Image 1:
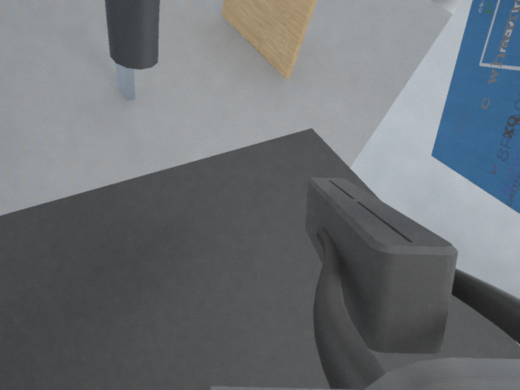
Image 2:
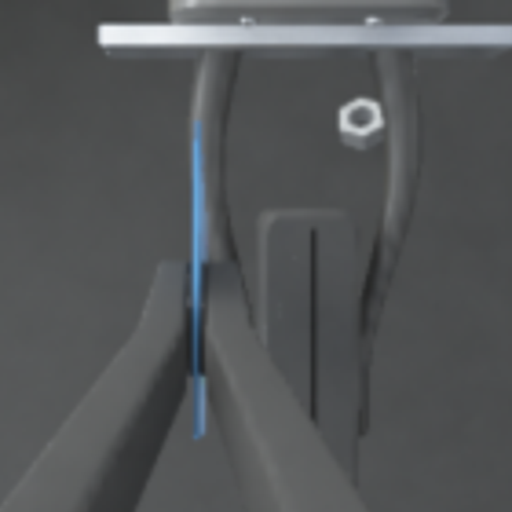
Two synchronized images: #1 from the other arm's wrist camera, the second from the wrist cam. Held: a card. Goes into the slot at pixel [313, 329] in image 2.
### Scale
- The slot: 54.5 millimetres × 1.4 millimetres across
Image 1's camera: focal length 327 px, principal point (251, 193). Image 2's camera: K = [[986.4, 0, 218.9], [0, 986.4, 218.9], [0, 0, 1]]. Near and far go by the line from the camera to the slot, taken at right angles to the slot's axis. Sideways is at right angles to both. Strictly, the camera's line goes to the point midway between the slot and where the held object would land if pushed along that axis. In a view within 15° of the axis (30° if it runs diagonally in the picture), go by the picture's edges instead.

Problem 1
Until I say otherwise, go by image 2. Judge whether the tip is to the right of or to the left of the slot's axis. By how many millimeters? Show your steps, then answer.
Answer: Tip at (204, 322), slot at (313, 329)
Gap along the axis ≈ 16.9 mm
Pushed straight in, it lands at (204, 313)
Its miss has a component of 109.0 px left
Scale that way ≈ 3.69 px/mm
Offset = 109.0 / 3.69 = 29.5 mm
So: Left, 29.5 mm
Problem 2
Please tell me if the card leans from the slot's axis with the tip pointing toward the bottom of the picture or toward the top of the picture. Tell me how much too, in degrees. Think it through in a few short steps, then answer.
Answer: Tip at (204, 322)
50 mm back along its center line: (200, 299)
If it were straight, that would be at (200, 355)
The difference has a component of 55.2 px toward the top of the picture
At about 4.9 px/mm, that's 55.2 / 4.9 = 11.3 mm
Its rear end leans asin(11.3 / 50) = 13° that way, so its tip points toward the bottom of the picture
So: Down, 13°
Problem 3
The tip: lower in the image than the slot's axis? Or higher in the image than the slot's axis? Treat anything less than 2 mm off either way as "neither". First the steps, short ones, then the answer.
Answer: Tip at (204, 322), slot at (313, 329)
Gap along the axis ≈ 16.9 mm
Pushed straight in, it lands at (204, 313)
Its miss has a component of 15.8 px toward the top of the picture
Scale that way ≈ 3.68 px/mm
Offset = 15.8 / 3.68 = 4.3 mm
So: Higher
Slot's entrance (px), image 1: (378, 217)
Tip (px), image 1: (467, 179)
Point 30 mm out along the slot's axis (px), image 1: (387, 141)
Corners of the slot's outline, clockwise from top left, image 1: (356, 202), (359, 202), (412, 241), (407, 241)
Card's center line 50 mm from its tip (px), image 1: (516, 28)
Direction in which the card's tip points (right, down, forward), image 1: [-0.02, 0.90, 0.43]
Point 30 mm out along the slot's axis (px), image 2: (325, 347)
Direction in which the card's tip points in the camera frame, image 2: [0.00, 0.20, 0.98]
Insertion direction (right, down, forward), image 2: [0.00, -0.03, 1.00]
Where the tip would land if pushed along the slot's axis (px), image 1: (460, 222)
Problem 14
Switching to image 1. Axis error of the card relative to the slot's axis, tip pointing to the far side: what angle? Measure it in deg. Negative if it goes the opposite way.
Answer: 12
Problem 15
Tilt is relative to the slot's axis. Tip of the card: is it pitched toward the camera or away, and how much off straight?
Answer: Away, 12°
